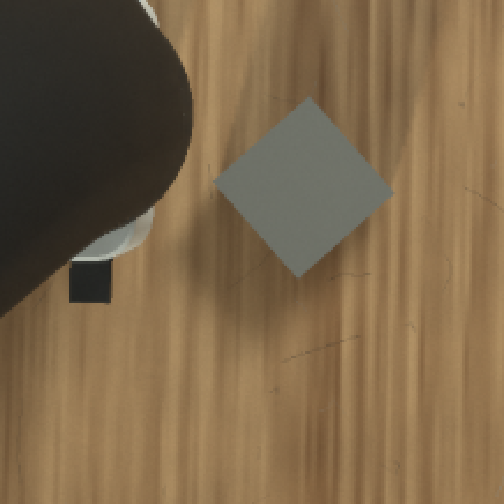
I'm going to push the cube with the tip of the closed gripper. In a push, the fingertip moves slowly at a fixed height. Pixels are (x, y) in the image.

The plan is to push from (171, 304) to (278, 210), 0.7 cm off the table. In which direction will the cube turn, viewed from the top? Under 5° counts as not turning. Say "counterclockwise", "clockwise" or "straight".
straight
